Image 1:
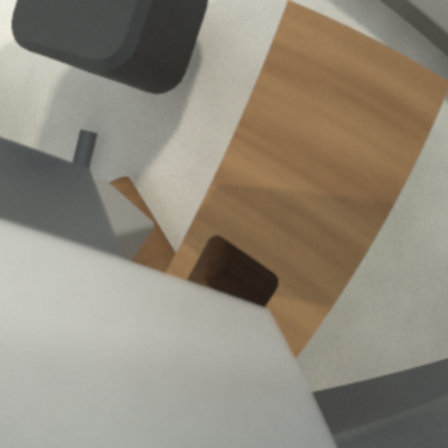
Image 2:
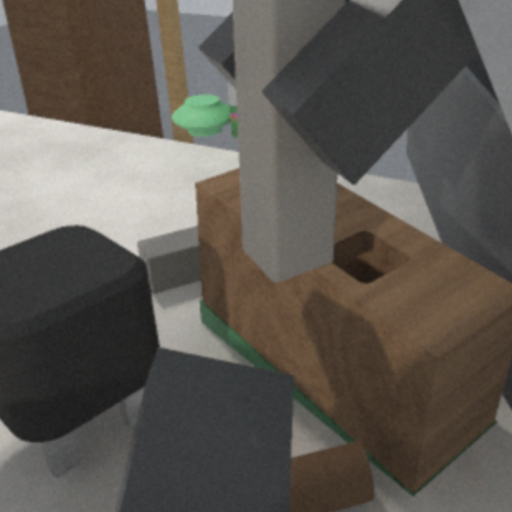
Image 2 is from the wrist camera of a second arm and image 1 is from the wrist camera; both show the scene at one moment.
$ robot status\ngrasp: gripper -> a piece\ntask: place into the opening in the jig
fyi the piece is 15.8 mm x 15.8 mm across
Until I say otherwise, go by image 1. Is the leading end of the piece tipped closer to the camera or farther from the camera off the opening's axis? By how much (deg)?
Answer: Closer, 1°
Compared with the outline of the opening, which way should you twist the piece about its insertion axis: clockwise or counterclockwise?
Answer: Twist it counterclockwise.
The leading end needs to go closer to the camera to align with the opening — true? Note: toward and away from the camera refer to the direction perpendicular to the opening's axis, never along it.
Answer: Yes
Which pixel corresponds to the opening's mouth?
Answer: (227, 289)
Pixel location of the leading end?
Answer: (111, 229)
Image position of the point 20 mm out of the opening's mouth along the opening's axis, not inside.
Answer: (191, 315)
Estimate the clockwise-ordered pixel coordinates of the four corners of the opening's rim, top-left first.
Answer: (213, 230), (282, 279), (238, 346), (176, 298)
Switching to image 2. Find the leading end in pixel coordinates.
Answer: (287, 255)
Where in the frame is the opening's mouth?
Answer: (364, 255)
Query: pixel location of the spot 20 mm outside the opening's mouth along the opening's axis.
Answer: (371, 189)
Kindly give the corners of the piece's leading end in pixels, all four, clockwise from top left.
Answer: (243, 249), (298, 230), (332, 262), (275, 283)
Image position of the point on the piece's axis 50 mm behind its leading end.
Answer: (288, 42)
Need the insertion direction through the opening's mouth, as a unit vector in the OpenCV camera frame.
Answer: [-0.05, 0.86, 0.51]
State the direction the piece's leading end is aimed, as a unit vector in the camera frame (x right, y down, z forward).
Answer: [-0.04, 0.85, 0.52]
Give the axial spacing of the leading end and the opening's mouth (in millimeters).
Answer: 11 mm
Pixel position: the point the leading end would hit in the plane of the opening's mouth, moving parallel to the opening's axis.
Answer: (286, 293)
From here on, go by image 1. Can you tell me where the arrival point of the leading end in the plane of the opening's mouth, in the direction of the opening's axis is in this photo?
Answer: (136, 222)
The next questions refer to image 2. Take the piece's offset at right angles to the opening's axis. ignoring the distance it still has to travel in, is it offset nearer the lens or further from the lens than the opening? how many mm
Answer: nearer the lens, 18 mm
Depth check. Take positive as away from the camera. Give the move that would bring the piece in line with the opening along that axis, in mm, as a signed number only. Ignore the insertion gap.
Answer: +18
